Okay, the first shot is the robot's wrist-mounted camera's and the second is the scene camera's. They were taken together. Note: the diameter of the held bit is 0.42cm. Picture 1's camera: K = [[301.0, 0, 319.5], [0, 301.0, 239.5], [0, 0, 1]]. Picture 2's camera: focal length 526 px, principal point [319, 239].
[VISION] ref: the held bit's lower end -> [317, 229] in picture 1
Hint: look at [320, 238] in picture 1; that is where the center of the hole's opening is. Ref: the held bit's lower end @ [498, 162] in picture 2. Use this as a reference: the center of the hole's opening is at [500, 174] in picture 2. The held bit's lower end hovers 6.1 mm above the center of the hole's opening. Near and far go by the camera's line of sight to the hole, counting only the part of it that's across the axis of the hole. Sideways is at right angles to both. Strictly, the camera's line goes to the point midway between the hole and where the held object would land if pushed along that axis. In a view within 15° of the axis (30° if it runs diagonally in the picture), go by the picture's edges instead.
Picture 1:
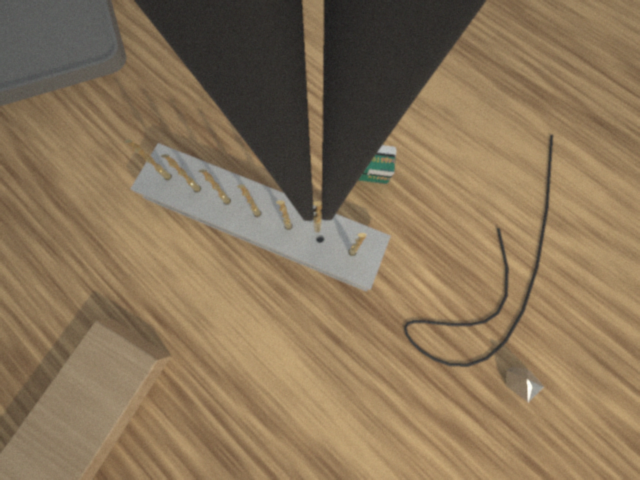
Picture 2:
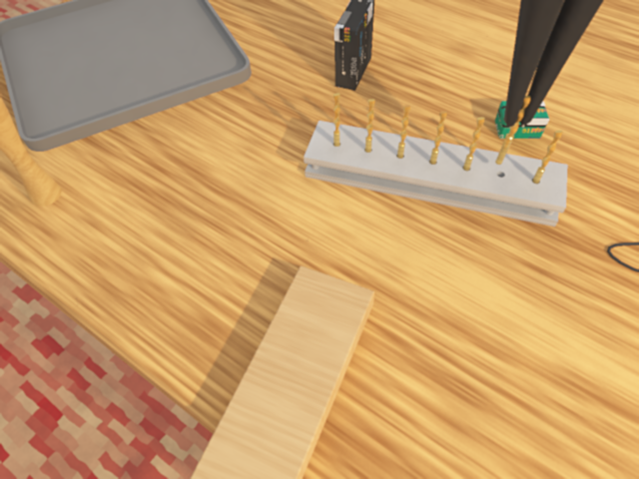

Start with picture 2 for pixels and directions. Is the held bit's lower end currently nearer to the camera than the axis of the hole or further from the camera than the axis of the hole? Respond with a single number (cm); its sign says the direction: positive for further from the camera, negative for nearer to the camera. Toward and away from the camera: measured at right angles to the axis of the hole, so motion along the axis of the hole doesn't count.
+0.3

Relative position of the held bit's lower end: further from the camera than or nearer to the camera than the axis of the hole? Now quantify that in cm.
Further, 0.3 cm

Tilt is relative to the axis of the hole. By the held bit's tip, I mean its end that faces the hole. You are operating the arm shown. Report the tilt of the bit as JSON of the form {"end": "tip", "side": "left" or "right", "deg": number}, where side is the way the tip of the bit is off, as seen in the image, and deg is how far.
{"end": "tip", "side": "left", "deg": 3}

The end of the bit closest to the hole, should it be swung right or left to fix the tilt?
It should be swung right.

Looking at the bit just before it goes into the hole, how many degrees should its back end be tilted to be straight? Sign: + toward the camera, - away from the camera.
-4°

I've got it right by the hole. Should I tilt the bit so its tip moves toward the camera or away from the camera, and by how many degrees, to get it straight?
Tip toward the camera, 4°

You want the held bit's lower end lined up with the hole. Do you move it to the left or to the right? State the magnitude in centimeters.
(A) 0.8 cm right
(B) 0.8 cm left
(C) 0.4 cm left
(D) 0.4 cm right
D

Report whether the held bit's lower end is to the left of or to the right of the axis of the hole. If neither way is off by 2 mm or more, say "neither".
Left
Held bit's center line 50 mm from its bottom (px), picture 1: [317, 205]
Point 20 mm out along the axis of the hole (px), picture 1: [320, 229]
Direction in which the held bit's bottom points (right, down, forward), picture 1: [-0.01, 0.16, 0.99]
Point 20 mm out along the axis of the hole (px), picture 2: [509, 151]
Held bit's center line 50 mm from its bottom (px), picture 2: [524, 102]
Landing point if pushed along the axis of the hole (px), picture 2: [496, 169]
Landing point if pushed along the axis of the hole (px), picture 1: [317, 232]

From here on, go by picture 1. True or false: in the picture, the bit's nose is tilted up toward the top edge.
True

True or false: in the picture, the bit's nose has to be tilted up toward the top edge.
False

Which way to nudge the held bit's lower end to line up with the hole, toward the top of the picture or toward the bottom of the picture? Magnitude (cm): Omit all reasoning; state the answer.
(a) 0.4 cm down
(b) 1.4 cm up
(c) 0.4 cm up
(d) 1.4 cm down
a

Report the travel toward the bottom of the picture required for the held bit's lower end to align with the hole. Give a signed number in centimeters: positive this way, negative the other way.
+0.4
